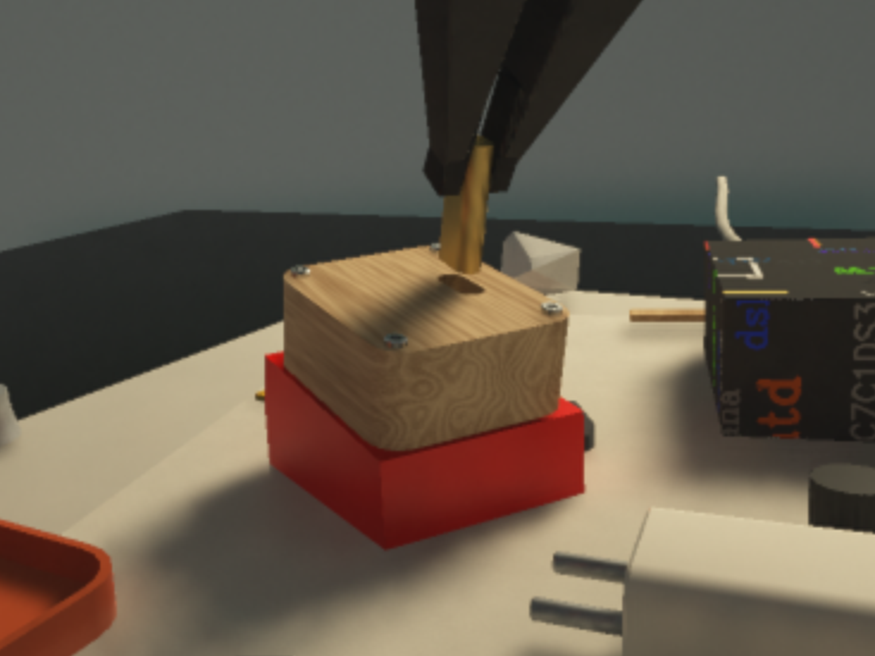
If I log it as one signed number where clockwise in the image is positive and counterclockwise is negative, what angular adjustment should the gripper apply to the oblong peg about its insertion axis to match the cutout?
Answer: -9°
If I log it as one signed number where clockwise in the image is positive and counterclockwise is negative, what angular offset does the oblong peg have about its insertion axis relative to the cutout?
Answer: 9°
